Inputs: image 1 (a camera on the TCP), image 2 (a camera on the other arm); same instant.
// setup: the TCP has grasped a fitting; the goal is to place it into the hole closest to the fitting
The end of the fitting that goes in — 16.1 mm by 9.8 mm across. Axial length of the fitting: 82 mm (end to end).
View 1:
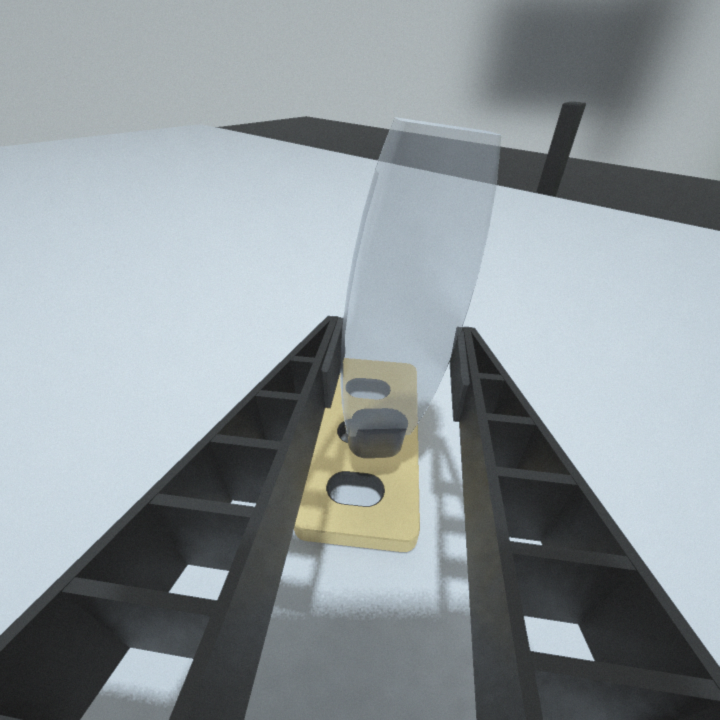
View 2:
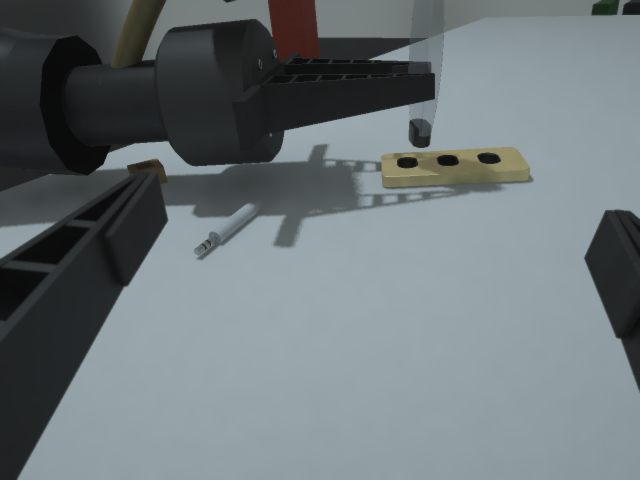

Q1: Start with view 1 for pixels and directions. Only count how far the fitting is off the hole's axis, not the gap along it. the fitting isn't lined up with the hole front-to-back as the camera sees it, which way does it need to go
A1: forward, toward the camera
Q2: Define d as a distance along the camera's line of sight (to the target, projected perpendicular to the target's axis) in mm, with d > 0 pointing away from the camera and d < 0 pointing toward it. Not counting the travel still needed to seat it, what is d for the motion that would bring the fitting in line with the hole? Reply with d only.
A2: -6
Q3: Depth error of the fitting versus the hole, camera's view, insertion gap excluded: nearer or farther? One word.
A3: farther
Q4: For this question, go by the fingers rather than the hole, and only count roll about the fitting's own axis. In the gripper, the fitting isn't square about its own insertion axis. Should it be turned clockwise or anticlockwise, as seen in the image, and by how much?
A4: clockwise, 17°
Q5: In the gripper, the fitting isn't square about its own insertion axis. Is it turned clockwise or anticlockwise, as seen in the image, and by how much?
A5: anticlockwise, 17°
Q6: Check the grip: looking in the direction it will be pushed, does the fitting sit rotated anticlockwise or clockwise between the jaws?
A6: It sits rotated anticlockwise between the jaws.
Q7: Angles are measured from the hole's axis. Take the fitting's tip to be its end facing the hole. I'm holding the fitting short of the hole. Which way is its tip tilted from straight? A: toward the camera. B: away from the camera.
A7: A
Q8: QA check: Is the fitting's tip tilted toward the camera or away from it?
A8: The tip is tilted 3° toward the camera.
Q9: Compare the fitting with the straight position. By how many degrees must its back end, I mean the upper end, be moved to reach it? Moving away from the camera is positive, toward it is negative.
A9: -3°
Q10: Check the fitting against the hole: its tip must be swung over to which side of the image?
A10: Right
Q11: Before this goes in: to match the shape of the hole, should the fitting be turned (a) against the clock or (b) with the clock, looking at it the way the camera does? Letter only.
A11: b
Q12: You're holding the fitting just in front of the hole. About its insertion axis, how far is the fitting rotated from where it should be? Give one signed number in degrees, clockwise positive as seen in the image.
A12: -15°
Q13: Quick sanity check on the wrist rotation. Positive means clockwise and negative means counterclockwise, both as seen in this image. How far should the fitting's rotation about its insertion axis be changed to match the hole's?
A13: 15°
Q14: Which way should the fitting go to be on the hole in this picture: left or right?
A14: left
